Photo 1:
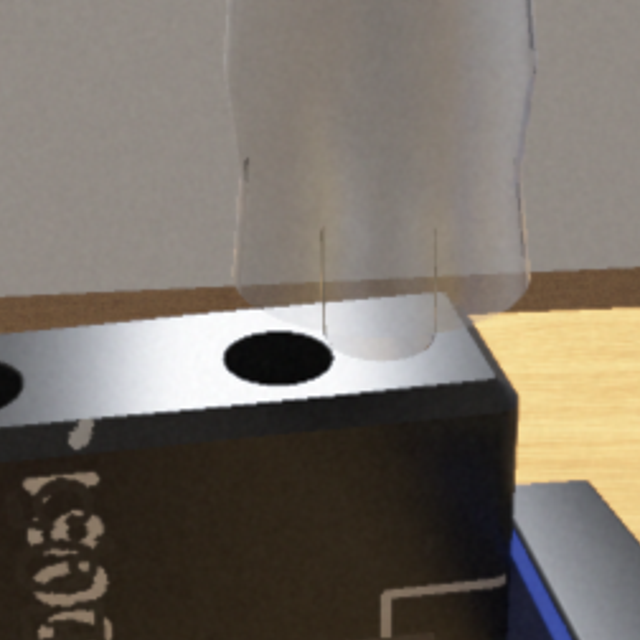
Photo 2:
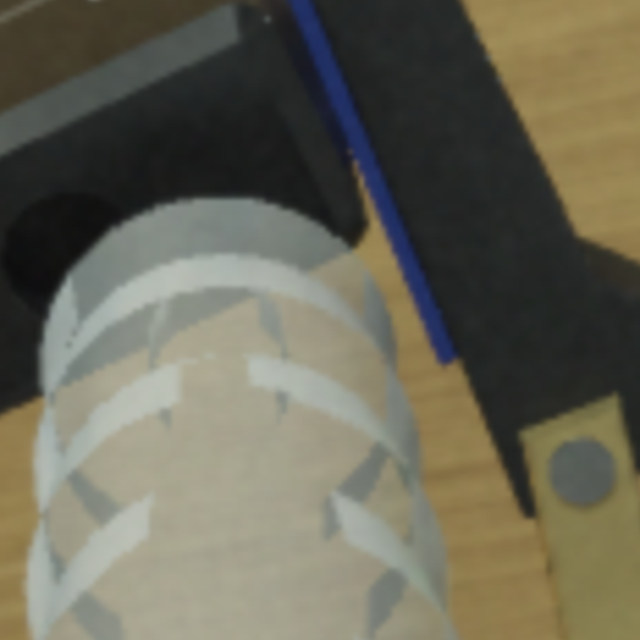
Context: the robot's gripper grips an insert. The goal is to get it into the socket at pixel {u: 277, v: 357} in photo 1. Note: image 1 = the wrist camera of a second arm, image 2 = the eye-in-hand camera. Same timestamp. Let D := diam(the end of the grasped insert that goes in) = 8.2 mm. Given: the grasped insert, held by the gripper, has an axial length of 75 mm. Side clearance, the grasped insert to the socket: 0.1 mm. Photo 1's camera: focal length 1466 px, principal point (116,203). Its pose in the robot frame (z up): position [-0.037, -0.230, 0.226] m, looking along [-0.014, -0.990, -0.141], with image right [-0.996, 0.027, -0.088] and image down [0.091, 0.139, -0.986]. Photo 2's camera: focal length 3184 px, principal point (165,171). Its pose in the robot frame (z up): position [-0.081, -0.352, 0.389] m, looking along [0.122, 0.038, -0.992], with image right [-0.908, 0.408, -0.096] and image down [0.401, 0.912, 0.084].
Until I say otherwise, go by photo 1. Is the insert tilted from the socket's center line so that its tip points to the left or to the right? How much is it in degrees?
1 degree right
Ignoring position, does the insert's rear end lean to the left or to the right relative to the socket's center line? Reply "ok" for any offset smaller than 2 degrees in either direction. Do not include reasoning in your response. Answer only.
ok
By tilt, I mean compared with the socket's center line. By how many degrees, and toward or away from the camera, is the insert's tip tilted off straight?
2 degrees, toward the camera.
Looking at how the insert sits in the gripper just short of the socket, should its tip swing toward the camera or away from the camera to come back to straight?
Its tip should swing 2° away from the camera.
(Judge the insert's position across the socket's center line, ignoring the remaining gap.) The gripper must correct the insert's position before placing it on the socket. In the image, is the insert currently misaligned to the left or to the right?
To the right
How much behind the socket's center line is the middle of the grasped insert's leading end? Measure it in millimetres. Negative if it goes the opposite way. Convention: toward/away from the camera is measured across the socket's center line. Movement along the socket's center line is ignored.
-5.2
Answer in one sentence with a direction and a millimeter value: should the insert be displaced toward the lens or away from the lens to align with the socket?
It should be displaced 5.2 mm away from the lens.
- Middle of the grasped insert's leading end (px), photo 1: (379,335)
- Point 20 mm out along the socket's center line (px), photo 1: (272,119)
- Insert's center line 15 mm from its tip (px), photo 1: (378,143)
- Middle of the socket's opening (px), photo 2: (72,260)
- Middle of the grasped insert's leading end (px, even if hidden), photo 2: (217,335)
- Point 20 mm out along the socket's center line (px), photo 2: (73,388)
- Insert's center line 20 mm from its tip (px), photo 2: (227,463)
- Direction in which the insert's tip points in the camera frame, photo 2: [-0.01, -0.30, 0.95]
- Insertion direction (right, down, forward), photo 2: [-0.03, -0.33, 0.94]
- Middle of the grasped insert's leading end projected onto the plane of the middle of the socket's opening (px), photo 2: (213,305)
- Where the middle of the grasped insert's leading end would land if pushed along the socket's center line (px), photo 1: (378,393)
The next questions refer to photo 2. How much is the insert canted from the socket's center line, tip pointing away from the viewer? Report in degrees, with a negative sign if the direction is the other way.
2
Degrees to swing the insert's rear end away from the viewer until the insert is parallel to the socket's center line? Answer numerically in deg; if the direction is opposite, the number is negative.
2
